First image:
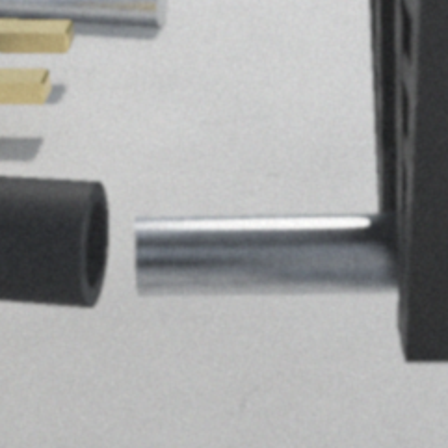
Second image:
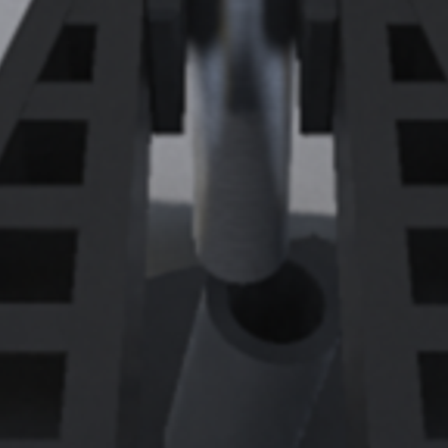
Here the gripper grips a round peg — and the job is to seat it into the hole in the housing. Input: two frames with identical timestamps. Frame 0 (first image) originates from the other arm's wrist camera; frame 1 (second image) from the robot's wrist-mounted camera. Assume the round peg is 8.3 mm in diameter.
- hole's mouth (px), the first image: [95, 244]
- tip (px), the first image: [136, 256]
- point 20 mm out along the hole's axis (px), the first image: [292, 258]
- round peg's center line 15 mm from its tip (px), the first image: [281, 254]
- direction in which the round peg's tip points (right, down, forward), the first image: [-1.00, 0.03, 0.09]
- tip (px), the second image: [242, 242]
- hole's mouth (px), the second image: [276, 299]
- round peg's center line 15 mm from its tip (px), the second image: [241, 137]
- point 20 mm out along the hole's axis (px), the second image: [321, 163]
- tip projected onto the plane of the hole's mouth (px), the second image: [235, 264]
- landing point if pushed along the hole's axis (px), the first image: [105, 254]
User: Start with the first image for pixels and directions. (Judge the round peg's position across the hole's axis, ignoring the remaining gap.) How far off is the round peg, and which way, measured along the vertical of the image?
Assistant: 1.0 mm toward the bottom
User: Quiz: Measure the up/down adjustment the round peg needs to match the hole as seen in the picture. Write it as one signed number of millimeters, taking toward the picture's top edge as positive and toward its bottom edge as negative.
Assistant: +1.0 mm
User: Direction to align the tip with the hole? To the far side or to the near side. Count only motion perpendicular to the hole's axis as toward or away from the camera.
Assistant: near side
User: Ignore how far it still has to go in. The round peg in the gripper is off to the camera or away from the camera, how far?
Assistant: Away from the camera, 4.9 mm.
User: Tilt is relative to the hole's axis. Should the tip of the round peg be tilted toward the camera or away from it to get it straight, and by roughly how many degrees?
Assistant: Away from the camera, 8°
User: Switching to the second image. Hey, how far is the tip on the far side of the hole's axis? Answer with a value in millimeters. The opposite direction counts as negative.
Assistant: 2.2
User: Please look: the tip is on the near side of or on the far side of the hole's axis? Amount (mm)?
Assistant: 2.2 mm to the far side
